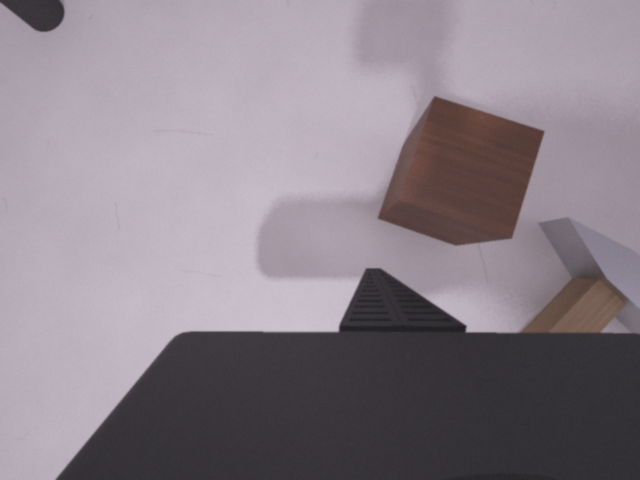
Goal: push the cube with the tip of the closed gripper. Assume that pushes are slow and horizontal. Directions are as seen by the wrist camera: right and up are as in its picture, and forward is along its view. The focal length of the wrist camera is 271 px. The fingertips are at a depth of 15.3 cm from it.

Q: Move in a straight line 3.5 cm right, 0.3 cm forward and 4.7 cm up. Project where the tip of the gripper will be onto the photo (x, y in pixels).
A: (432, 199)

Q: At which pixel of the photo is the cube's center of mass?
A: (446, 182)

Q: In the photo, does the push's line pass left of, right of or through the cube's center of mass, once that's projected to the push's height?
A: Through it

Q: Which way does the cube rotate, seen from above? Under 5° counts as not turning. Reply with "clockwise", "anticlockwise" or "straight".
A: straight

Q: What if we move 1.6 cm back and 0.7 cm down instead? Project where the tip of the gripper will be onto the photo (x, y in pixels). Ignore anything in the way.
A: (378, 301)
